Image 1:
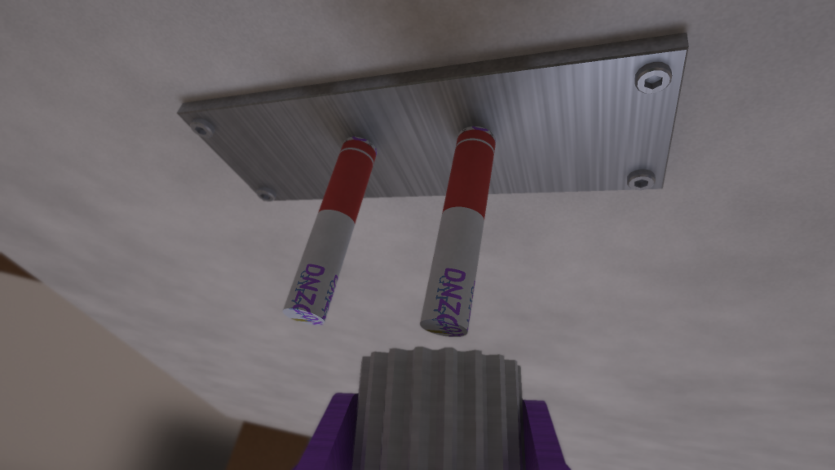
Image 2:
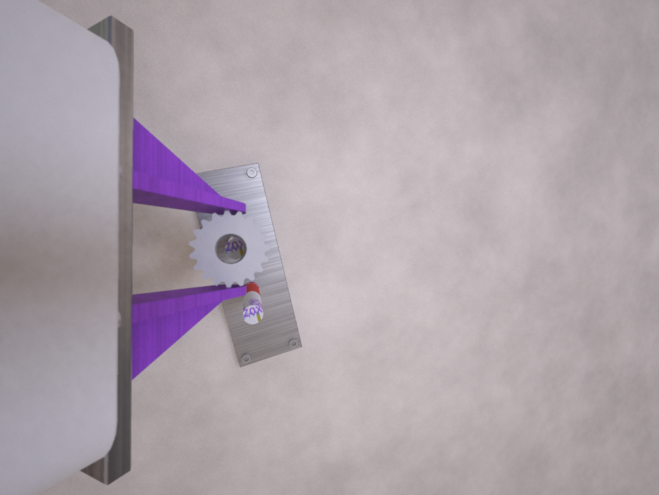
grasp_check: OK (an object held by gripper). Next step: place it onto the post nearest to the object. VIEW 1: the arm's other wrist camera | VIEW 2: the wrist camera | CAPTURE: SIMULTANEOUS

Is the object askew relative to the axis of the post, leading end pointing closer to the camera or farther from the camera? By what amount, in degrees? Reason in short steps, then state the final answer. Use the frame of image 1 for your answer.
Leading end at [440, 365]
10 mm back along its center line: [438, 422]
If it were straight, that would be at [430, 421]
The difference has a component of 0.4 px farther from the camera
At about 0.82 px/mm, that's 0.4 / 0.82 = 0.5 mm
Its back end leans asin(0.5 / 10) = 3° that way, so its leading end points closer to the camera
=> 3° closer

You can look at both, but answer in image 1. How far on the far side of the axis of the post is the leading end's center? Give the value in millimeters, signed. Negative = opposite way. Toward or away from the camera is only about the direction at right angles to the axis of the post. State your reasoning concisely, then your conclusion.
Leading end at [440, 365], post at [443, 328]
Gap along the axis ≈ 7.9 mm
Pushed straight on, it lands at [446, 325]
Its miss has a component of 3.4 px closer to the camera
Scale that way ≈ 1.64 px/mm
Offset = 3.4 / 1.64 = 2.1 mm
=> -2.1

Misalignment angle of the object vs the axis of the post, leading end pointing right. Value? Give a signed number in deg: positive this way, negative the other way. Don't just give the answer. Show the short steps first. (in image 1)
Leading end at [440, 365]
10 mm back along its center line: [438, 422]
If it were straight, that would be at [430, 421]
The difference has a component of 8.4 px right
At about 5.65 px/mm, that's 8.4 / 5.65 = 1.5 mm
Its back end leans asin(1.5 / 10) = 9° that way, so its leading end points left
=> -9
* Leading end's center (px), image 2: [230, 249]
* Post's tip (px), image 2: [235, 249]
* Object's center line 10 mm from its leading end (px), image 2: [230, 249]
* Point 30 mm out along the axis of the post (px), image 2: [233, 259]
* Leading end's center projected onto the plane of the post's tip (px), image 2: [231, 247]

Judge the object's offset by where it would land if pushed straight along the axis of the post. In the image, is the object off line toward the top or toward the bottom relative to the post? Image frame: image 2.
Toward the top

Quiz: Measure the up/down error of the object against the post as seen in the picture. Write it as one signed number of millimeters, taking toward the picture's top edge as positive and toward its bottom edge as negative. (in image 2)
+0.8 mm

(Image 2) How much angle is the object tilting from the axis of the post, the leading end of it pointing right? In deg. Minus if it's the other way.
-4
